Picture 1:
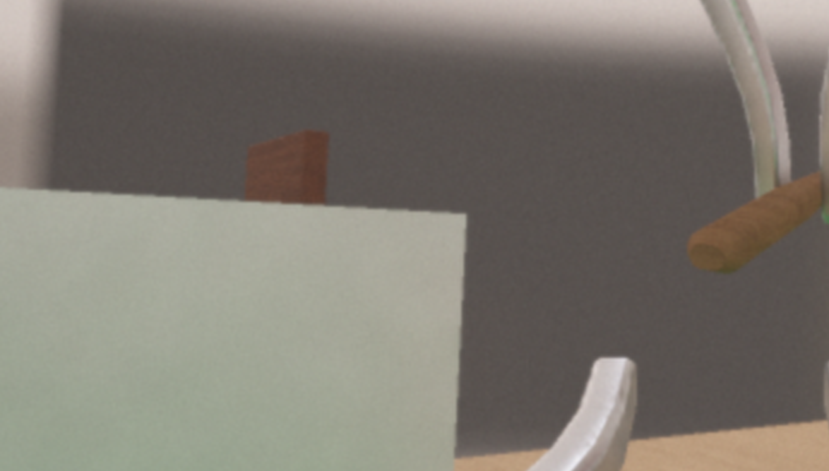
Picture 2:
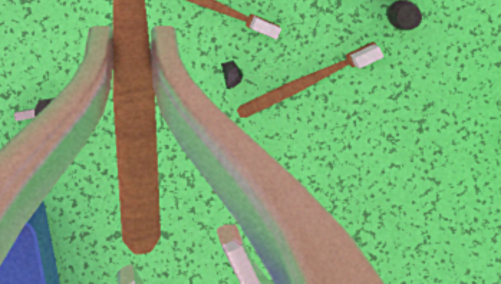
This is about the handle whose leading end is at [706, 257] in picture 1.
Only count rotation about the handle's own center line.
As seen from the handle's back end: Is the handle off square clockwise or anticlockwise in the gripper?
Anticlockwise
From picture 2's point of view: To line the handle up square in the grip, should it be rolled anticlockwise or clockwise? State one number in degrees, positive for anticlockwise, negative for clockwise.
-9
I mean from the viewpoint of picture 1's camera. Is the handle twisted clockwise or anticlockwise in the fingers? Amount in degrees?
Clockwise, 9°
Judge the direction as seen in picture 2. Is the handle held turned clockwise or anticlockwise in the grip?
Anticlockwise
